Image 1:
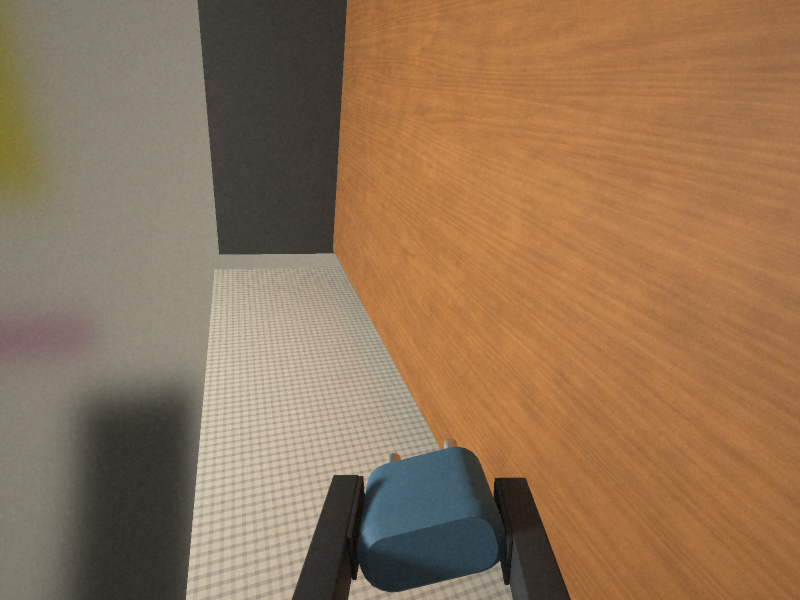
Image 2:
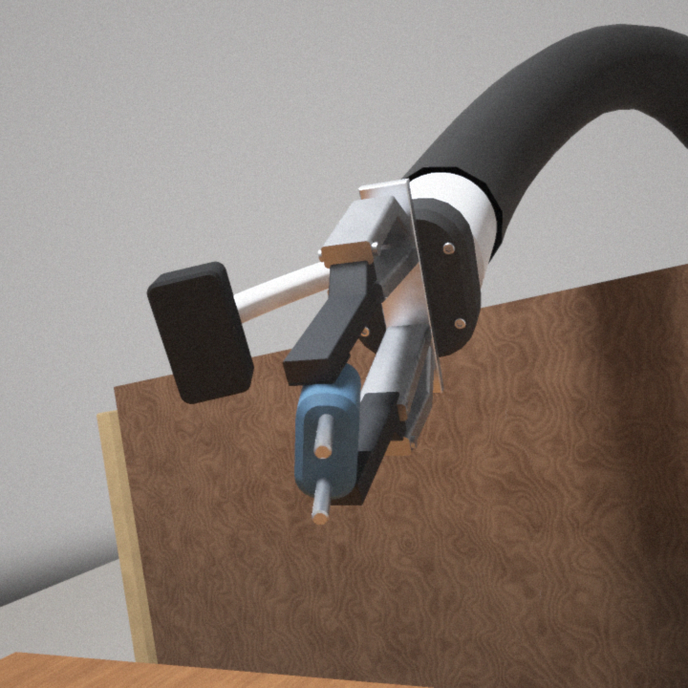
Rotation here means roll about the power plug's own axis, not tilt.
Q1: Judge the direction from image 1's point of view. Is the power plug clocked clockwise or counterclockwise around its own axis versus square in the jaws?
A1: Counterclockwise
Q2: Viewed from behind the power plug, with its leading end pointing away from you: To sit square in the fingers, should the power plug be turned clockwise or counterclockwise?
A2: Clockwise
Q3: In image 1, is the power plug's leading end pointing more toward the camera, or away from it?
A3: Away
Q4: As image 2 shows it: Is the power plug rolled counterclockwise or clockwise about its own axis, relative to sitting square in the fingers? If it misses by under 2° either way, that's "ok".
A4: Clockwise
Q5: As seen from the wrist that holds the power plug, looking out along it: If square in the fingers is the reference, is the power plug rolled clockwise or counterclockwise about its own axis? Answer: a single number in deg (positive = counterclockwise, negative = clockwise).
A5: 14
